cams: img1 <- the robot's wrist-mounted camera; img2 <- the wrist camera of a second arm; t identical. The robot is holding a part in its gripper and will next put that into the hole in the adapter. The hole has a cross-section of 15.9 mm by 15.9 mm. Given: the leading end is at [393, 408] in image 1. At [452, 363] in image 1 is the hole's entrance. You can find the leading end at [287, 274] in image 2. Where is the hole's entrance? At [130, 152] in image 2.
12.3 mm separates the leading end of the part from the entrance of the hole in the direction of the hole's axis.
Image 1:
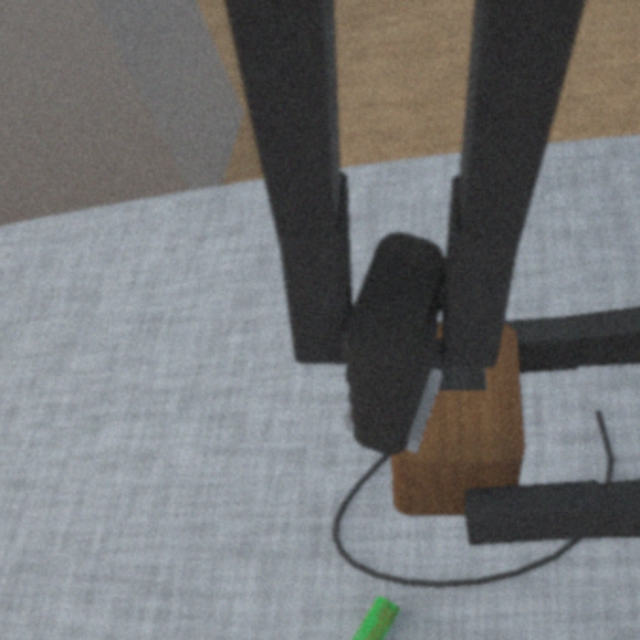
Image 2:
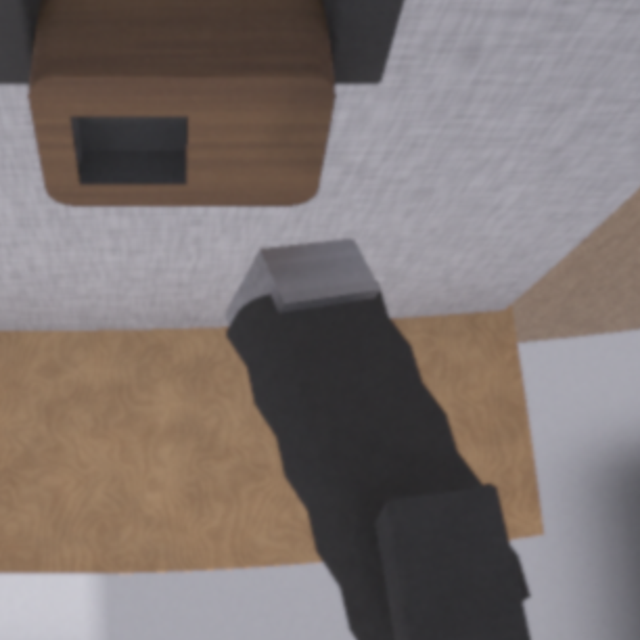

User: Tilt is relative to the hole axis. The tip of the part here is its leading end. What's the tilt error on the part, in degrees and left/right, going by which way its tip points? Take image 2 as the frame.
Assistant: 18° left
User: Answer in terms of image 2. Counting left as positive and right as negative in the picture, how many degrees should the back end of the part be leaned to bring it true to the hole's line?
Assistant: 18°
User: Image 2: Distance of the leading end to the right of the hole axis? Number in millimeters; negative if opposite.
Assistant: 21.9
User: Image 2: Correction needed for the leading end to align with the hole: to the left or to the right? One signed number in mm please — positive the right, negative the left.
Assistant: -21.9
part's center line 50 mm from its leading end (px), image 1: [395, 310]
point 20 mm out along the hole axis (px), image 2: [126, 275]
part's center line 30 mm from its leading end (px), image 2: [372, 455]
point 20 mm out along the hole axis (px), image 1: [455, 305]
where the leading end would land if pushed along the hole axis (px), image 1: [394, 441]
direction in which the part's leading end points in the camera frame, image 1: [-0.02, 0.34, 0.94]
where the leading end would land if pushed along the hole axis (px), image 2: [282, 204]
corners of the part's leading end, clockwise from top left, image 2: [260, 248], [349, 238], [311, 297], [226, 309]
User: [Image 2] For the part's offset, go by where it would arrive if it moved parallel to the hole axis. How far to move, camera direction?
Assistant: 13.9 mm toward the camera.
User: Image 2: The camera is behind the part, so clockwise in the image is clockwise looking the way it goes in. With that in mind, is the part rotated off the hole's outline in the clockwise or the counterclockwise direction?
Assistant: It's rotated off in the clockwise direction.
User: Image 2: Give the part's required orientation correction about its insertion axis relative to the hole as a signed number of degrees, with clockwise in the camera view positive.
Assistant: -17°
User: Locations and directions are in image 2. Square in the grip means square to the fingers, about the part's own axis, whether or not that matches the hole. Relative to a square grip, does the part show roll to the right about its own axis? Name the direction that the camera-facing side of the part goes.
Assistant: yes
